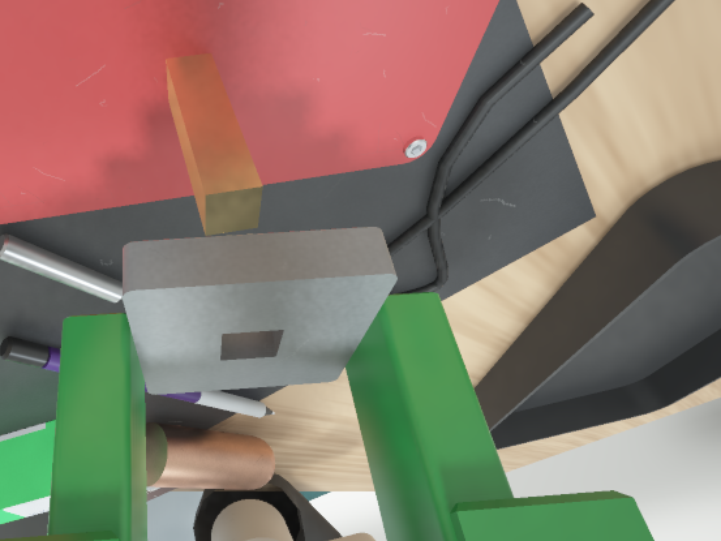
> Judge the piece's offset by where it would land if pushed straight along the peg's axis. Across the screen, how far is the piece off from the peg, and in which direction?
2.4 mm to the left

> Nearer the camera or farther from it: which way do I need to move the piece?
Nearer the camera.

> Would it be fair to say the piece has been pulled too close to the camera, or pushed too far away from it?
pushed

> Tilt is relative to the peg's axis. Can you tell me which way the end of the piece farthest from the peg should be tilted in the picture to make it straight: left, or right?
Right

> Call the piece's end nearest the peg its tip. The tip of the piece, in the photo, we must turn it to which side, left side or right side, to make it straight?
left

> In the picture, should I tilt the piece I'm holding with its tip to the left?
Yes
